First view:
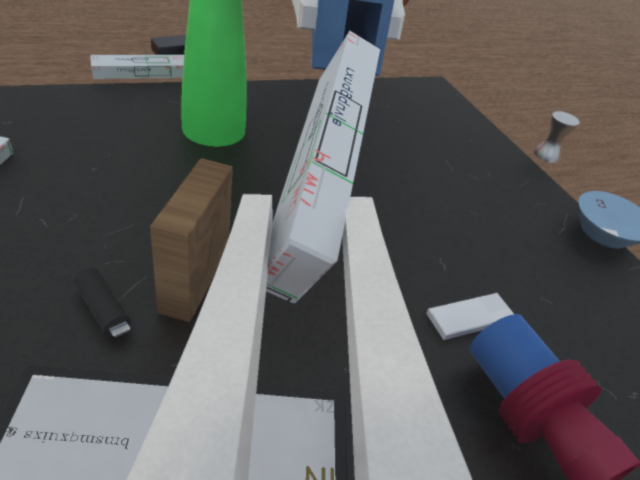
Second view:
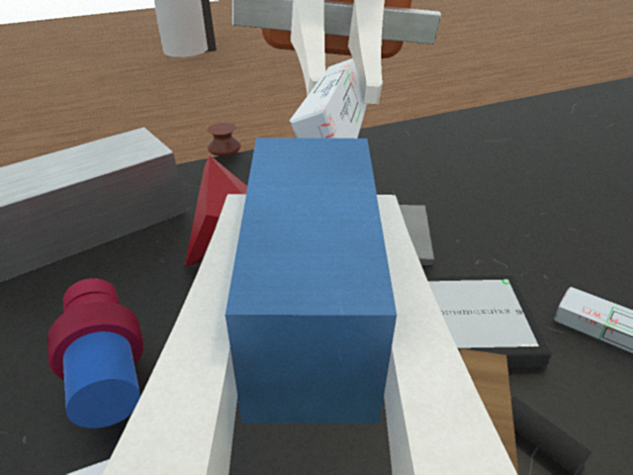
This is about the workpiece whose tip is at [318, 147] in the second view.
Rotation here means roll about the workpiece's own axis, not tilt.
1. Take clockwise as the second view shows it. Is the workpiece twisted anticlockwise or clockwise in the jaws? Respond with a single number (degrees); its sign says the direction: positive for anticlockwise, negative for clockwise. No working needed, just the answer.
25.9

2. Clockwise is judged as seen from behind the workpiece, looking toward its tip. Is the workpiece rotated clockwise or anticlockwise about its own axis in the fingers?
clockwise

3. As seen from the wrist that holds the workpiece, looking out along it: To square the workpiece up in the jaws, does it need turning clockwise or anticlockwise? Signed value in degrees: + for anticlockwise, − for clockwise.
25.9

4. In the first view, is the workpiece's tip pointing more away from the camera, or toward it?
away
